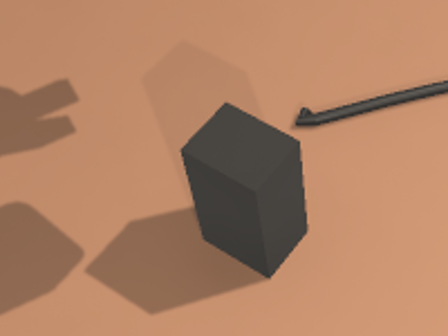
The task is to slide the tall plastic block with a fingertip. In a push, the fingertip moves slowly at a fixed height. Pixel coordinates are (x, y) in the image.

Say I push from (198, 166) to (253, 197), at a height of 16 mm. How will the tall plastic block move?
It slides, and turns clockwise by about 25° (seen from above).
